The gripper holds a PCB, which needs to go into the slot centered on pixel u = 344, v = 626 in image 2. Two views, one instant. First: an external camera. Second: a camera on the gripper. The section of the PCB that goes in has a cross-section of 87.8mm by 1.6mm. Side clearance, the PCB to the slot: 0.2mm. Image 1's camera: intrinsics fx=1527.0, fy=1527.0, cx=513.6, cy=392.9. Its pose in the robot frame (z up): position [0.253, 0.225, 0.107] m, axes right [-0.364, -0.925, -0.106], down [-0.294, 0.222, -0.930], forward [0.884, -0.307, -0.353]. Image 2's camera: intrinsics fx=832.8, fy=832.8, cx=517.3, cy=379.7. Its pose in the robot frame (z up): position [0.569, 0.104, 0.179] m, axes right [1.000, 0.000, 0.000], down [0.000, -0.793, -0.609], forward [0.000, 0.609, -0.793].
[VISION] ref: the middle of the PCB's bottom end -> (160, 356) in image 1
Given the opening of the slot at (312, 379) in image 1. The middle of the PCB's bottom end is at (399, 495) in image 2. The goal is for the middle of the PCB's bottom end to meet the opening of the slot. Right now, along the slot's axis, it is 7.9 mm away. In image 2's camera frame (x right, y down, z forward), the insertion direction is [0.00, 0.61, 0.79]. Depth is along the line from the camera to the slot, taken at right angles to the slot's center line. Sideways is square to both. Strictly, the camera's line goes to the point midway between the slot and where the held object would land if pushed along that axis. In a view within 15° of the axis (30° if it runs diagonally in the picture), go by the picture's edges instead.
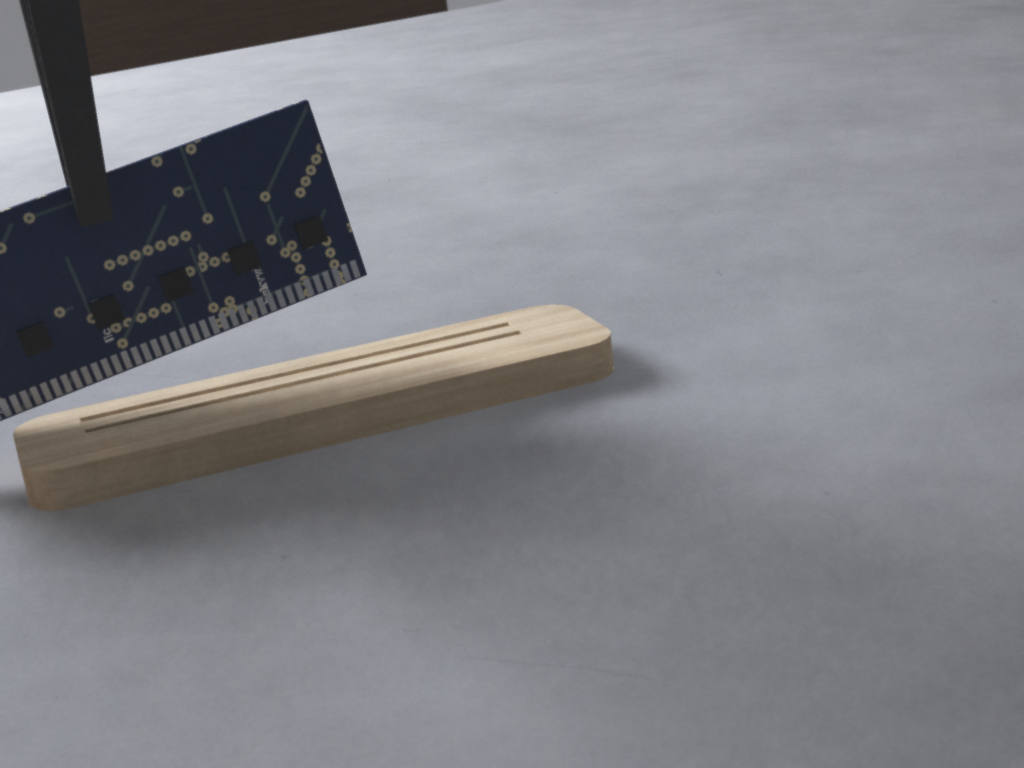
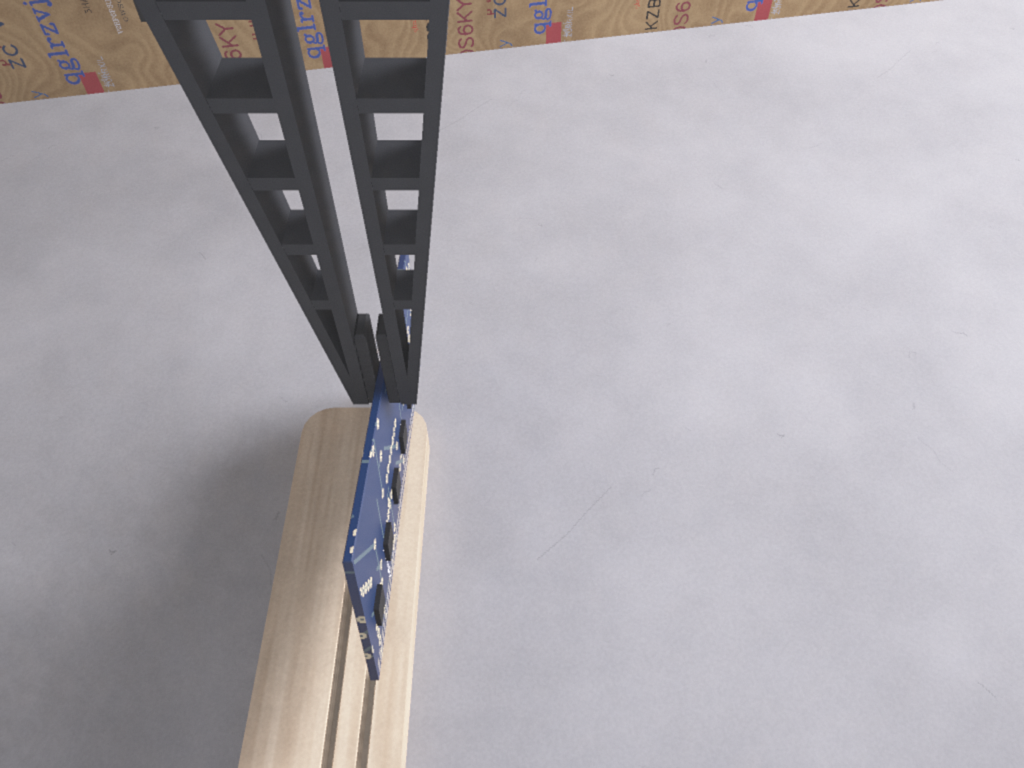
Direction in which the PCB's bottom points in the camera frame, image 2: [0.00, 0.74, 0.67]
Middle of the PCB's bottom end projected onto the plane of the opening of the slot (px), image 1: (167, 394)
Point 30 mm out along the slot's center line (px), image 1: (288, 230)
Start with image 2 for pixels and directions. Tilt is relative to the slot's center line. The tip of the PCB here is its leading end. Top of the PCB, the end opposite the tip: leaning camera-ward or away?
Away
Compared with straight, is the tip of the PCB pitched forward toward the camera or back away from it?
The tip is pitched forward toward the camera.
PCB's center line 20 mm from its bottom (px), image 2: (390, 433)
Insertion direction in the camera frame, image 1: [0.11, 0.93, 0.35]
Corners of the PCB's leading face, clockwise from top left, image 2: (413, 371), (419, 371), (380, 670), (371, 670)
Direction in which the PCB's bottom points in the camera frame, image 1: [0.27, 0.88, 0.40]
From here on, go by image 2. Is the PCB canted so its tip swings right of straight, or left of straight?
Left
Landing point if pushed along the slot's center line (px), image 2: (403, 512)
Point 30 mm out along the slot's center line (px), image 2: (317, 565)
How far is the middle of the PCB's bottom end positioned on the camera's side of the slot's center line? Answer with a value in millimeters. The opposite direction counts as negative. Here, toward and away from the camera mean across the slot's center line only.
-21.2
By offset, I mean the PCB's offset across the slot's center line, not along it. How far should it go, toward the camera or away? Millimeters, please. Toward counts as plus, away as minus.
+21.2 mm
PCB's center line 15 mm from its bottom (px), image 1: (131, 286)
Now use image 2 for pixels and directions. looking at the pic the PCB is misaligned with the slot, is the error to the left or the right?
to the right
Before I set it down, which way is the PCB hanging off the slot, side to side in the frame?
Right
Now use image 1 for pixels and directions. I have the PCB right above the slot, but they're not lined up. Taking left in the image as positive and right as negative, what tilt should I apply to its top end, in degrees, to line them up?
-10°
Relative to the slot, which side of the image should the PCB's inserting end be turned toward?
Left
